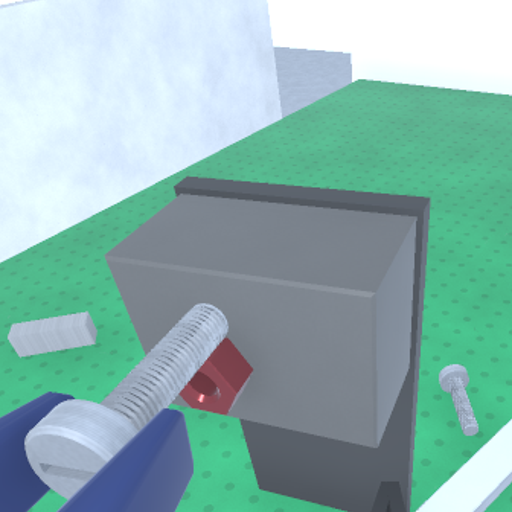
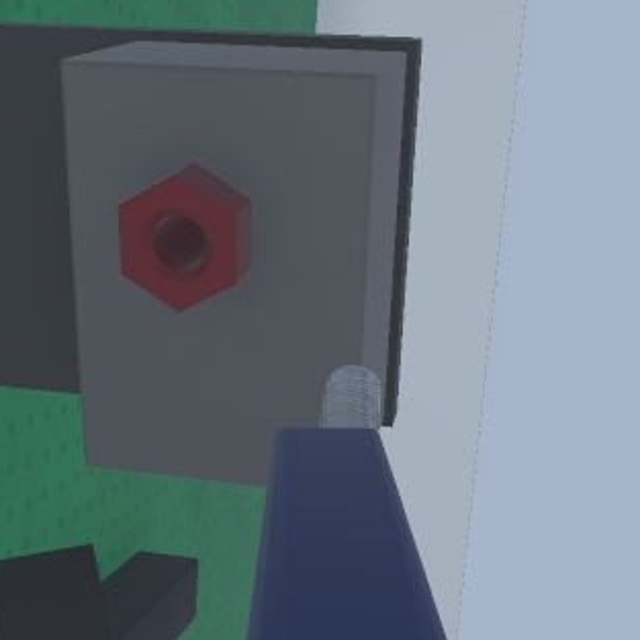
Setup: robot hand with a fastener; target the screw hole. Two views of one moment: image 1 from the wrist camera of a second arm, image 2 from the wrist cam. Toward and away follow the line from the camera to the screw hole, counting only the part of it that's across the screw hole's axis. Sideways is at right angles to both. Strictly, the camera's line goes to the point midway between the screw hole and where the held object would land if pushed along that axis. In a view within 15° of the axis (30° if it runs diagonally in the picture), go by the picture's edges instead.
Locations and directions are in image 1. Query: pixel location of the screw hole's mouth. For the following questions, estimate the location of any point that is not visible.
x=199, y=386

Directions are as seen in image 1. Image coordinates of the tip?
x=209, y=321

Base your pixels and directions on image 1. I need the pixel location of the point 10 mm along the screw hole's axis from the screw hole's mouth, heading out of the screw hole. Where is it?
x=178, y=414

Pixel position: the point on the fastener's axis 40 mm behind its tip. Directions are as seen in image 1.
x=83, y=464

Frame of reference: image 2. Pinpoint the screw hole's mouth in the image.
x=176, y=245

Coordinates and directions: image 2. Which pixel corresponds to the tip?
x=353, y=388

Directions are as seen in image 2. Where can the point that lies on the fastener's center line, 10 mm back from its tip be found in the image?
x=349, y=422

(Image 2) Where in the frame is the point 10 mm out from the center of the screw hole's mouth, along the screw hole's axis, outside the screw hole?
x=154, y=263

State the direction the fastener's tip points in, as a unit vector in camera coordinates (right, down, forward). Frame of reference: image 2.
[0.11, -0.50, 0.86]

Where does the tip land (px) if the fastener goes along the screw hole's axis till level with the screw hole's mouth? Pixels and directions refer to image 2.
x=363, y=366

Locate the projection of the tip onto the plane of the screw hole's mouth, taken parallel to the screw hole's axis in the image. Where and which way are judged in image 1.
x=232, y=294

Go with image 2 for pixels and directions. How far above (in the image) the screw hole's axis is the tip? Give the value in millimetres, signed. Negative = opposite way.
-16.4

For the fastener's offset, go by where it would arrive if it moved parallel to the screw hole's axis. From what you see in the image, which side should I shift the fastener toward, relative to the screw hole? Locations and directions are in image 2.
The left

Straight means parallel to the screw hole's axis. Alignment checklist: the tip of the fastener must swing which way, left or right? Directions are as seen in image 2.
right

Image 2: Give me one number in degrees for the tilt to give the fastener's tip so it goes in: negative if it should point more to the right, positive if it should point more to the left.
-6°

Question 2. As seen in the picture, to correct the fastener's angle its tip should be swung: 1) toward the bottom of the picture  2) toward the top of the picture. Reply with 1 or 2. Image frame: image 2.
1
